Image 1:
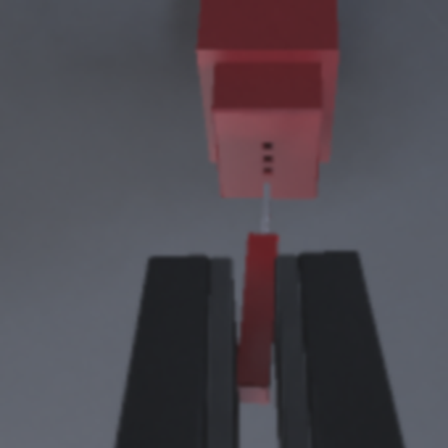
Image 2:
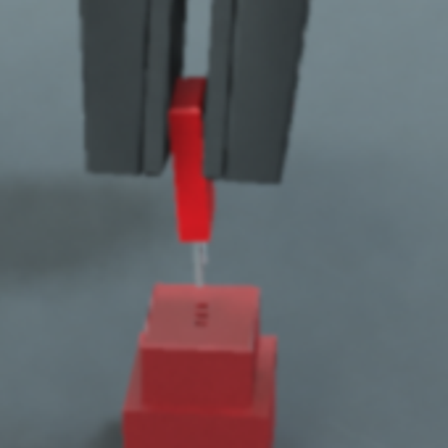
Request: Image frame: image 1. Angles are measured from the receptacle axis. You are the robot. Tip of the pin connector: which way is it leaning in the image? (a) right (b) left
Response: a
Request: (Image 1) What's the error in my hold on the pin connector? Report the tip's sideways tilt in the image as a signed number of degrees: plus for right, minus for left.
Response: 3°
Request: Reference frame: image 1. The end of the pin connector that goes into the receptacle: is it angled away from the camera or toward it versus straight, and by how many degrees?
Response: Toward the camera, 8°
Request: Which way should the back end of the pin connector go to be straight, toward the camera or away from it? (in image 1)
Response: Toward the camera, by 8°.
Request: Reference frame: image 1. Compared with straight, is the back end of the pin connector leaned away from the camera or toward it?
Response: Away from the camera
